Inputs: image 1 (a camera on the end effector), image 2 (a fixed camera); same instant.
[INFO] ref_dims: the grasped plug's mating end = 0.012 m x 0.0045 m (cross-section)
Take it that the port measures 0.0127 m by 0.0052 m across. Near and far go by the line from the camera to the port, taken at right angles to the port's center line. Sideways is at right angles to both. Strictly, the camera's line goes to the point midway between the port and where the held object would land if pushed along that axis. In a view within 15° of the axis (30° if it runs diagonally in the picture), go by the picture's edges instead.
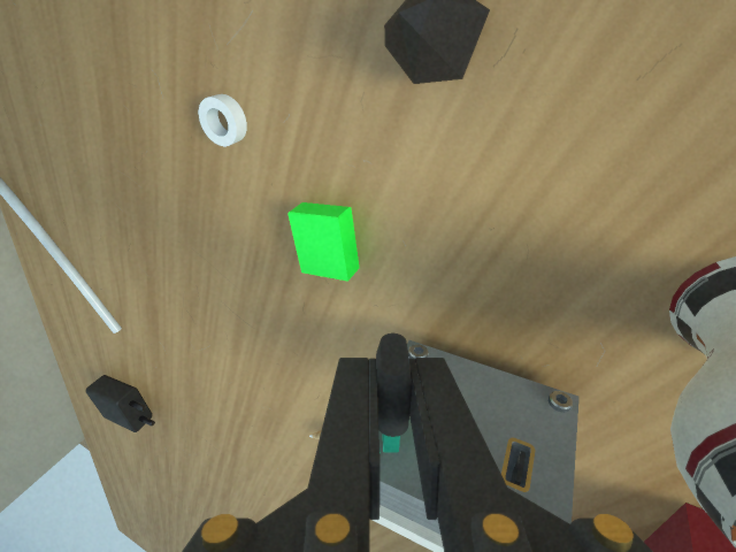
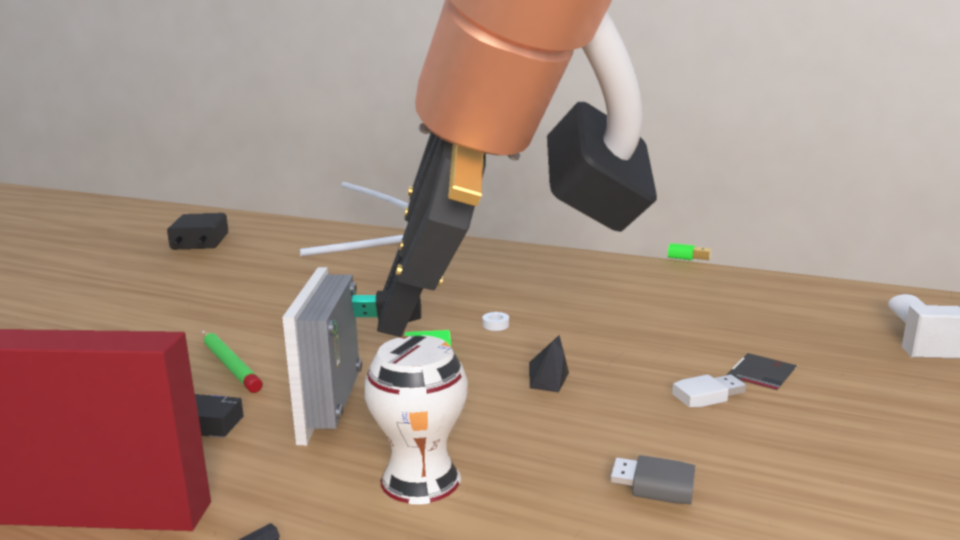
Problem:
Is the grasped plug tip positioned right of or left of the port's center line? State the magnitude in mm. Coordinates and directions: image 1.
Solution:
left, 36.0 mm
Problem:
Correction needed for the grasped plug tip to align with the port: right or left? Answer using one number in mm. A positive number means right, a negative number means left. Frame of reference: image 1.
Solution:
36.0
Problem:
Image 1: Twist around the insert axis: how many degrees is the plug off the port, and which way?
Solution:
25°, counterclockwise
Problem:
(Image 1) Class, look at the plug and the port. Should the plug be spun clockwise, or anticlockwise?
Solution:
clockwise
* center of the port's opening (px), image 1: (518,463)
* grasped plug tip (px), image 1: (390,433)
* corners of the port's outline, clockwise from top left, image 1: (512,440), (531,447), (524,488), (504,479)
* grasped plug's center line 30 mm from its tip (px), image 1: (393,362)
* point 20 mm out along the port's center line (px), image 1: (536,420)
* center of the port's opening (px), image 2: (337,351)
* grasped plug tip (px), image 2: (353,306)
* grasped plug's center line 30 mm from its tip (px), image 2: (414,306)
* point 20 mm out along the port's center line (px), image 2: (380,351)
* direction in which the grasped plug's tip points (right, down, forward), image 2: [-1.00, -0.01, 0.04]
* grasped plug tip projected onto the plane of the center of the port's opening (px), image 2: (351,306)
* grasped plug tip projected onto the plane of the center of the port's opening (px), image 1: (389,435)
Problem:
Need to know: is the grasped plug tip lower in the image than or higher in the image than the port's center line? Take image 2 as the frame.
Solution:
higher
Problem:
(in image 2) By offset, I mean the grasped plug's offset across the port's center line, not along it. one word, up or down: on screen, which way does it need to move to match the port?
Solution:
down
